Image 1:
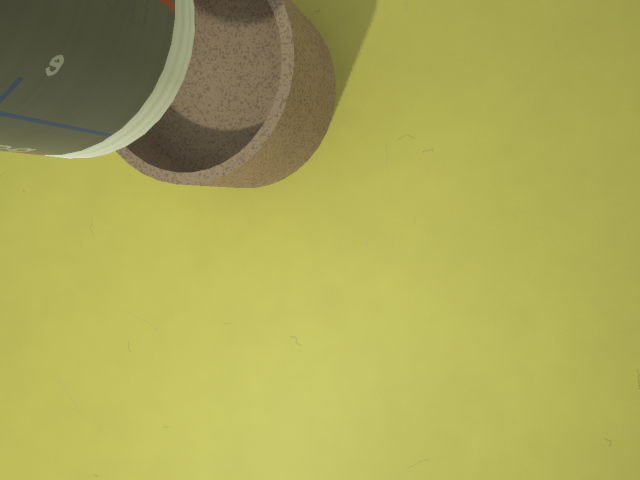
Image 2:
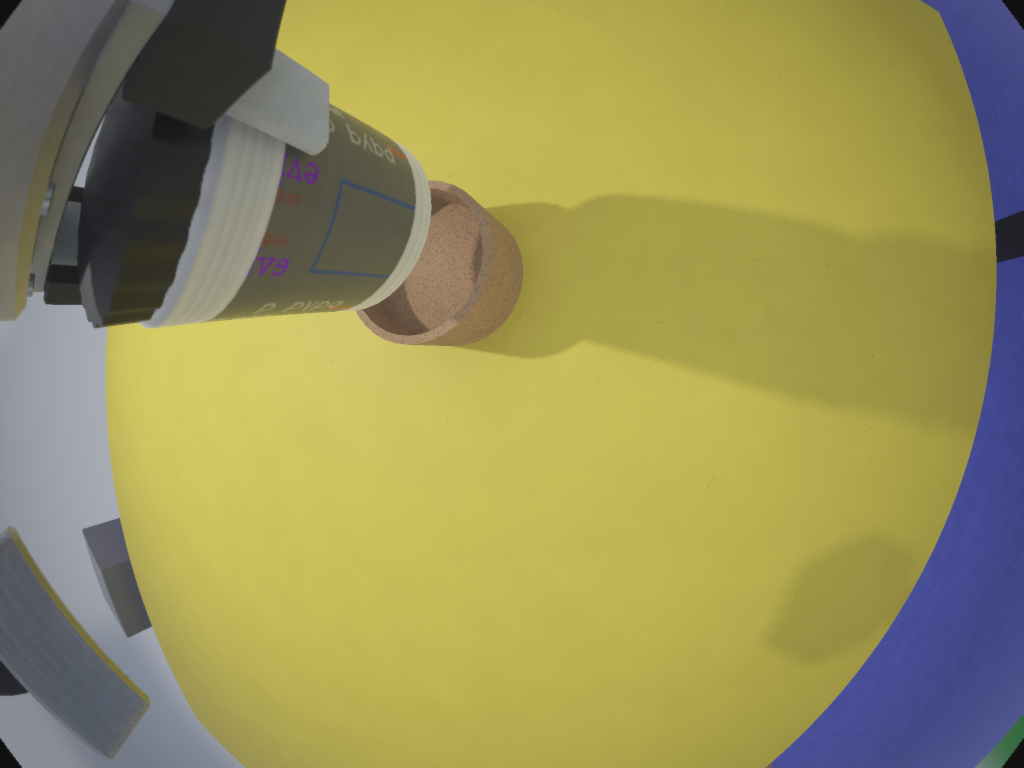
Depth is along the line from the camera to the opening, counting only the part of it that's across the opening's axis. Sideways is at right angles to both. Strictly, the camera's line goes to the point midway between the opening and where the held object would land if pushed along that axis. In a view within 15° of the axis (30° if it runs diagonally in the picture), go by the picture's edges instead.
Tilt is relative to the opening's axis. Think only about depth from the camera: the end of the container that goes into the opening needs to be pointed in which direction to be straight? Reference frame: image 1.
Toward the camera

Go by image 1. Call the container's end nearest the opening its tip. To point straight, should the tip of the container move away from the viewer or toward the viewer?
toward

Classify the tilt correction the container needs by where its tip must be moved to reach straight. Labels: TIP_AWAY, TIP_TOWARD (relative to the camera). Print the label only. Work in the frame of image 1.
TIP_TOWARD

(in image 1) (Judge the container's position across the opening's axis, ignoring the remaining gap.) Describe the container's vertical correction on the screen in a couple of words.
Move it up

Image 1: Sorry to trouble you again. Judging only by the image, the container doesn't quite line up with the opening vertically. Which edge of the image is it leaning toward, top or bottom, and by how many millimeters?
Bottom, 3 mm

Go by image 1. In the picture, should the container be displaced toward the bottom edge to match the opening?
No

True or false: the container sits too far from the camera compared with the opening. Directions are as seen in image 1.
True

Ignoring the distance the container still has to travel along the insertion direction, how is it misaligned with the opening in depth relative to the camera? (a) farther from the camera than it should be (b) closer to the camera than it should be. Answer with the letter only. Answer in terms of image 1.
a

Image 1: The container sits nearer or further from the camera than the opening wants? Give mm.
Further, 6 mm.

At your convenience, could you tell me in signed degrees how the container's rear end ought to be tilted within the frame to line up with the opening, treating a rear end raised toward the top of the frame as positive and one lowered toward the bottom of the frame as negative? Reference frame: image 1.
-2°

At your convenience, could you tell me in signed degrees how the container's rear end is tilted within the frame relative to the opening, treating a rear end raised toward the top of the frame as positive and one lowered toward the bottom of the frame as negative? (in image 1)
+2°
